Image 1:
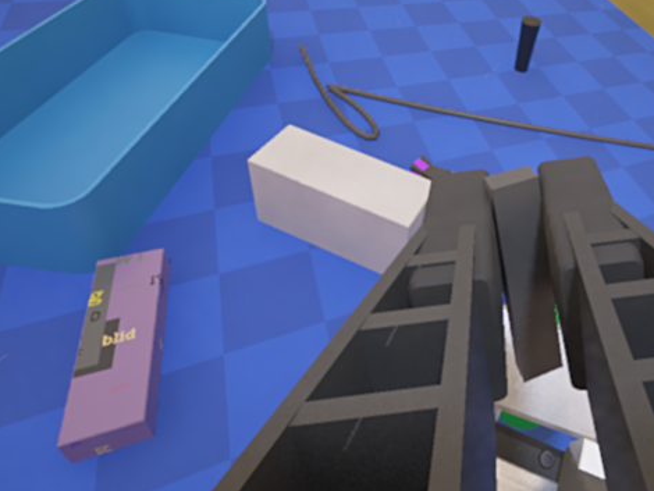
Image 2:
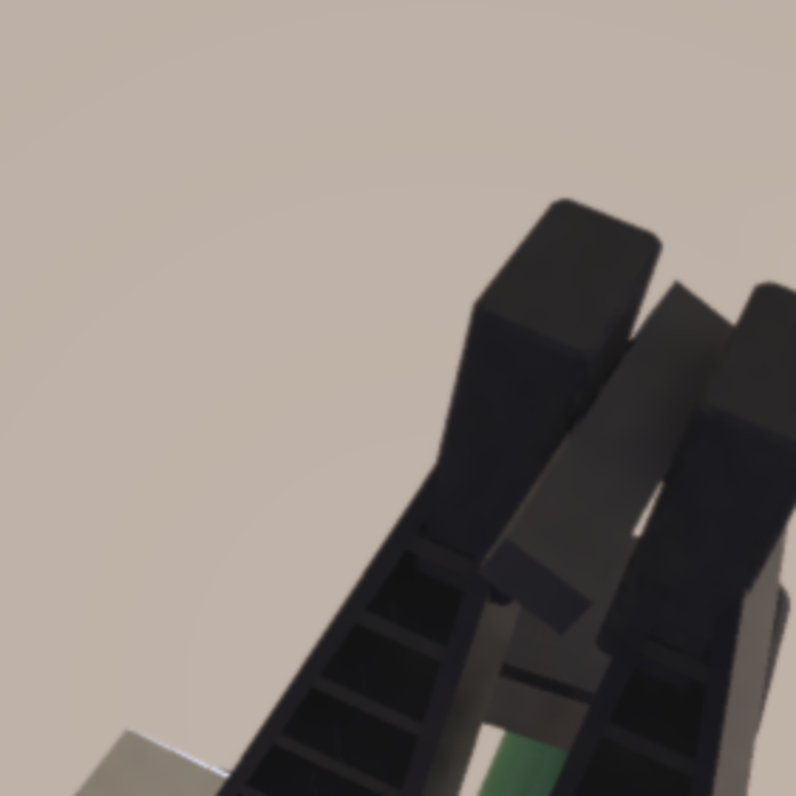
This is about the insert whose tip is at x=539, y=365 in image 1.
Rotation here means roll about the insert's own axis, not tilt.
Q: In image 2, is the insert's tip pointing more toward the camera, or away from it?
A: Toward
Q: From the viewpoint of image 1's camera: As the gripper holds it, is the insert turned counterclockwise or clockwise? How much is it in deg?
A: 17° counterclockwise
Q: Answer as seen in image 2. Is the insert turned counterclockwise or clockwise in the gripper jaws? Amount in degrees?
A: 17° clockwise
